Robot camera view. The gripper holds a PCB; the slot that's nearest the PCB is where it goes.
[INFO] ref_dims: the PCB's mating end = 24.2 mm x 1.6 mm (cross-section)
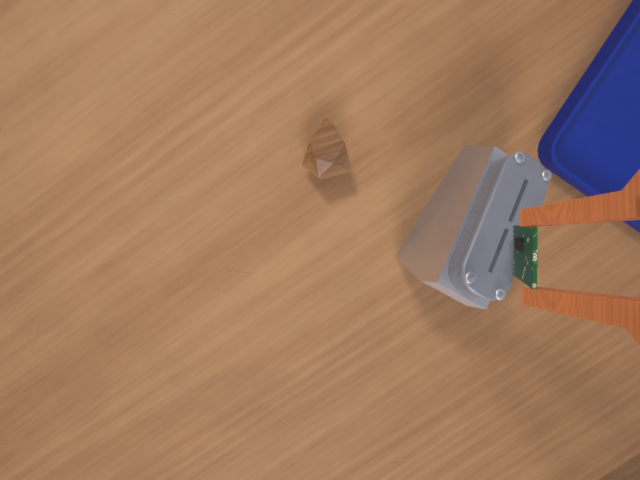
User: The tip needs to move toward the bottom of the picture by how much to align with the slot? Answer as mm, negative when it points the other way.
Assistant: 0.0
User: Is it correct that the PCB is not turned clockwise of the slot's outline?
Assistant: Yes
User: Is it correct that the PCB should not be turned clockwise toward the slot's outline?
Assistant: No
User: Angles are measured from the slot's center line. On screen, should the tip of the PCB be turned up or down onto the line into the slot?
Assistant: down
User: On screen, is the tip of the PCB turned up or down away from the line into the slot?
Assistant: up
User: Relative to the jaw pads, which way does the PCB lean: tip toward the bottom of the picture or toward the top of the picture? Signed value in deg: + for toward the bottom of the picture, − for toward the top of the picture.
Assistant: -4
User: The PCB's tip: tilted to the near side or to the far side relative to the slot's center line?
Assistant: Far side
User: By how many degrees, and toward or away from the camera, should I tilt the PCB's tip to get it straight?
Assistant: 32 degrees, toward the camera.
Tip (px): x=514, y=249
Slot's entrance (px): x=498, y=250
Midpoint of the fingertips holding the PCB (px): x=529, y=256
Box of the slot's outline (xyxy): [488, 227, 509, 273]
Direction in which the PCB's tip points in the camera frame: [0.28, -0.06, 0.96]
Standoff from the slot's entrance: 10.8 mm
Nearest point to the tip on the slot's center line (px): x=514, y=250
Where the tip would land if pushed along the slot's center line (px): x=498, y=250
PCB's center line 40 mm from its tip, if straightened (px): x=591, y=248
